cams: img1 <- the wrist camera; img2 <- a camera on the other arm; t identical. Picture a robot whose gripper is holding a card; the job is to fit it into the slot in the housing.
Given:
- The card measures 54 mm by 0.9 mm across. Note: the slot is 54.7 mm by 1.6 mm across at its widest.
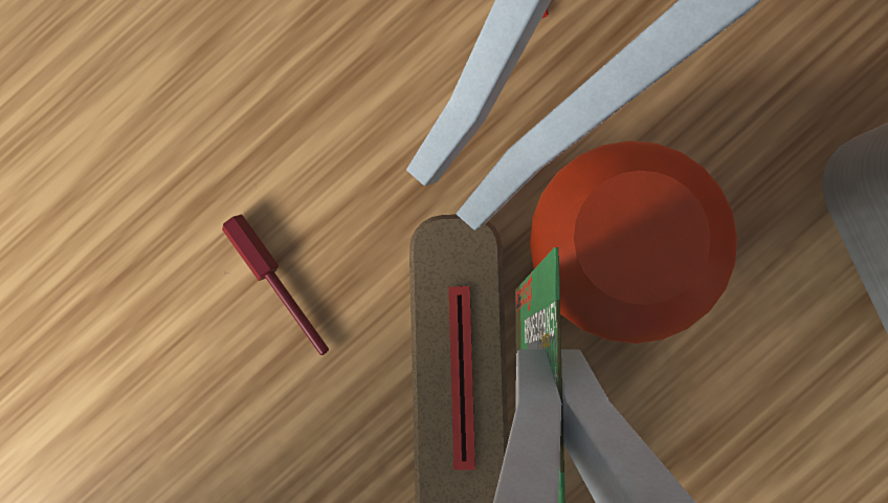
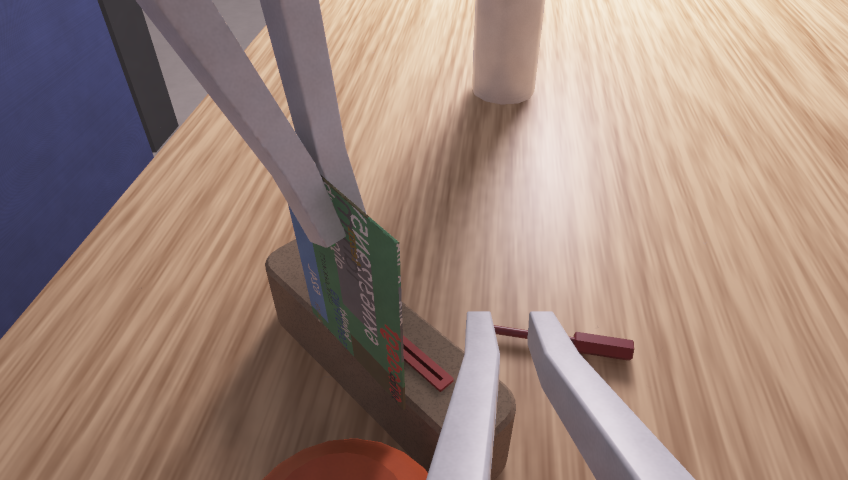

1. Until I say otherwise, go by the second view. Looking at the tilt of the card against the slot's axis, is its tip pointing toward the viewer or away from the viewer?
Away

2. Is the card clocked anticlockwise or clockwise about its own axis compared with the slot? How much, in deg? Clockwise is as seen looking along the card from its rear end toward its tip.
Clockwise, 1°

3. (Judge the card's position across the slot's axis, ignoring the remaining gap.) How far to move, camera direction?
12 mm away from the camera.
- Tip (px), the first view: (517, 373)
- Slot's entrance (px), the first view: (461, 377)
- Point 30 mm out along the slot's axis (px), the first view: (456, 388)
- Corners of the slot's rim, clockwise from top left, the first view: (457, 297), (461, 297), (466, 458), (461, 459)
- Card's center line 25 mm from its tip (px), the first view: (526, 374)
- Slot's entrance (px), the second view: (392, 336)
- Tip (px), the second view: (356, 357)
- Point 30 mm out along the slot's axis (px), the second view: (389, 282)
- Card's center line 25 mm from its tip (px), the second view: (350, 319)
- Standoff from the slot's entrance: 5 mm
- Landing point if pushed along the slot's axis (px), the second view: (357, 365)
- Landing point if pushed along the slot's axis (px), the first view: (517, 372)

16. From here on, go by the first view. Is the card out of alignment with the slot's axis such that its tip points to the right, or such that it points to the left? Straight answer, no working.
Left

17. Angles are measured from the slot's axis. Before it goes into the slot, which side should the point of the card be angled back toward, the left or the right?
It should be angled back toward the right.

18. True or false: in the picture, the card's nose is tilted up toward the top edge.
False

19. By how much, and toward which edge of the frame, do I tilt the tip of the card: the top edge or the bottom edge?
5° toward the top edge
